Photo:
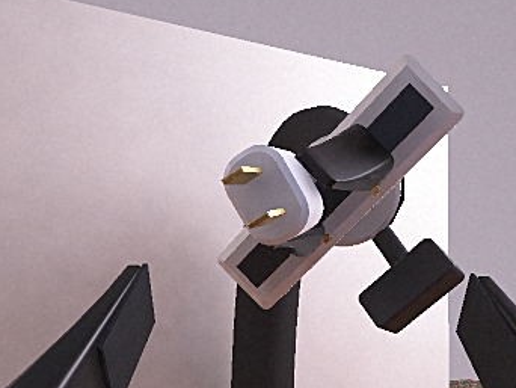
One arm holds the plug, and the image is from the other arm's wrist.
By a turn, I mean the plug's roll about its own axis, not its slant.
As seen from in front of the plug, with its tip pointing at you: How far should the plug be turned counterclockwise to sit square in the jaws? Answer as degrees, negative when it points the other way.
15
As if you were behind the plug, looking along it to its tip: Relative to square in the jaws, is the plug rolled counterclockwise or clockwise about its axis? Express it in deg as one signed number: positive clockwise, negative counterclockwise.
-15
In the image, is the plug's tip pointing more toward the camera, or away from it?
toward
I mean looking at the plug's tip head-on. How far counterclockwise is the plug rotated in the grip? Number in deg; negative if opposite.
-15
